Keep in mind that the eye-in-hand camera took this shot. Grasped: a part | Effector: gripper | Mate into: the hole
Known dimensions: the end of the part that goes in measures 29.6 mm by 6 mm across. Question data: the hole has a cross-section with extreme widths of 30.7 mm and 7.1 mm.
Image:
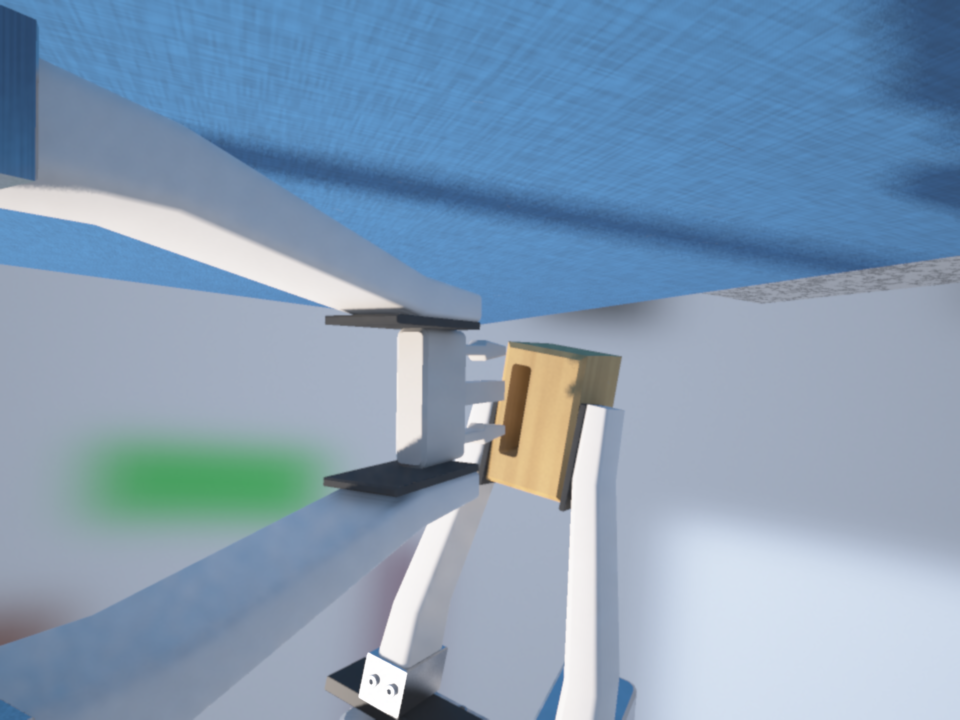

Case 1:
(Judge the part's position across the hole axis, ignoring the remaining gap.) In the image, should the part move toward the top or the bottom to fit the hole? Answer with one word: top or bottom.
bottom

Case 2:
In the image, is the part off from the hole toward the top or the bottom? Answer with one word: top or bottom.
top

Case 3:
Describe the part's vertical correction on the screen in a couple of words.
Move it down

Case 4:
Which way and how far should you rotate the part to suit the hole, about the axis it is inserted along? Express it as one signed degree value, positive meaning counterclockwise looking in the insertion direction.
-9.4°

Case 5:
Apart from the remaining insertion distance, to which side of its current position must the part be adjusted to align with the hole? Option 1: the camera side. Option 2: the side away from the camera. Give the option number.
2
